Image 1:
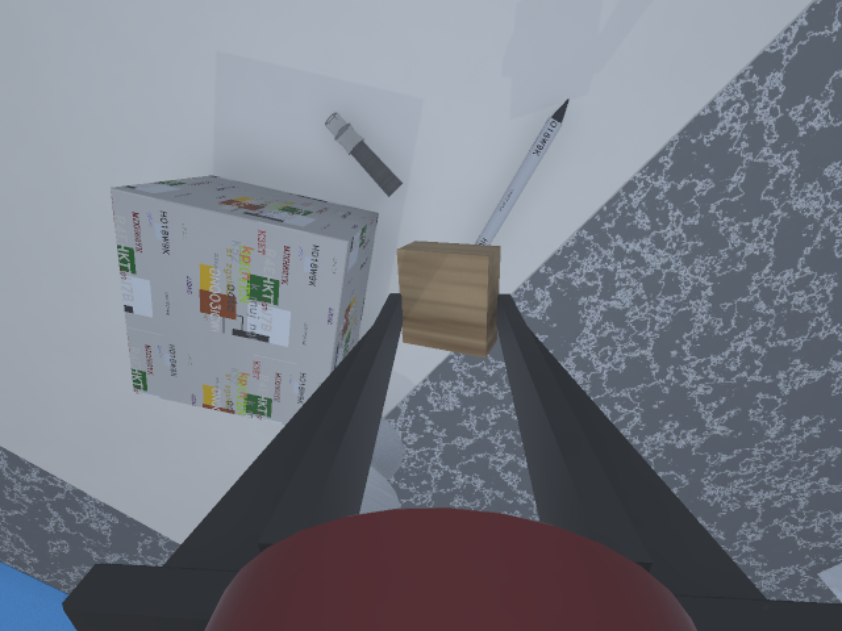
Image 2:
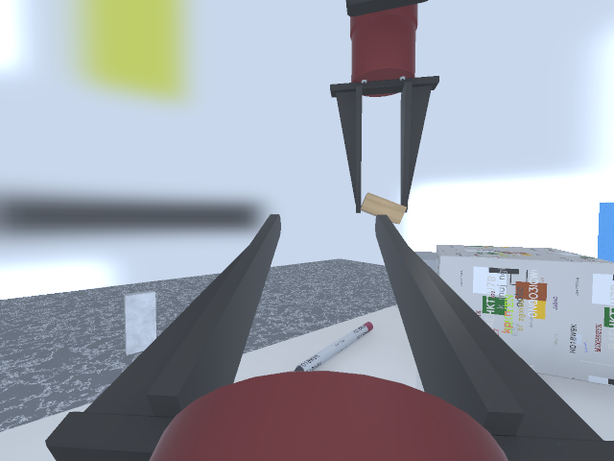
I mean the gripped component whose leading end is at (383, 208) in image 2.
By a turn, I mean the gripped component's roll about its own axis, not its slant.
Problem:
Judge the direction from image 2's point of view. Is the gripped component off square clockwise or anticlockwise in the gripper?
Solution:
Clockwise
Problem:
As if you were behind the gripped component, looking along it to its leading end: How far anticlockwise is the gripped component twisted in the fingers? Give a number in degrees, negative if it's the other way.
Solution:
22
